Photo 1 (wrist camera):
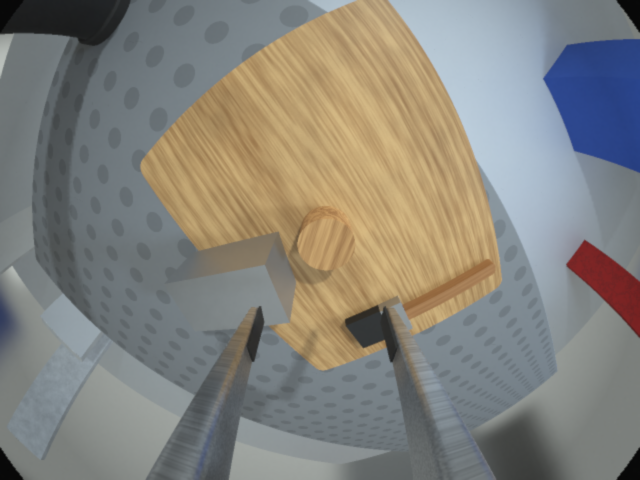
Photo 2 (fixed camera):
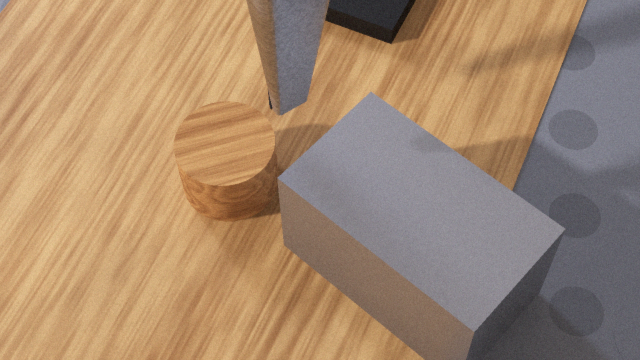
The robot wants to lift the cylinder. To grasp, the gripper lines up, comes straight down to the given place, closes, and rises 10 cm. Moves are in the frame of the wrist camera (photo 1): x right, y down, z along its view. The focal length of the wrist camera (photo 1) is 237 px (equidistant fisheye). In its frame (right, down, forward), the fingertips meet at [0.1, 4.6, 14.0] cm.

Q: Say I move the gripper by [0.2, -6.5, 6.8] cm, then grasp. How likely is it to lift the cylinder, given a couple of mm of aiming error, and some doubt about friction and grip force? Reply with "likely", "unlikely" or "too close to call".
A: too close to call

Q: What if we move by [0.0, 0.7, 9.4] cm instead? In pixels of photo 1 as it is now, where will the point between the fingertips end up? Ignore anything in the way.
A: [321, 293]

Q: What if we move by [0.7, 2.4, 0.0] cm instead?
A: [333, 350]

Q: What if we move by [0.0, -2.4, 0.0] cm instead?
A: [322, 278]

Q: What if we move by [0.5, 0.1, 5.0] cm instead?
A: [327, 298]
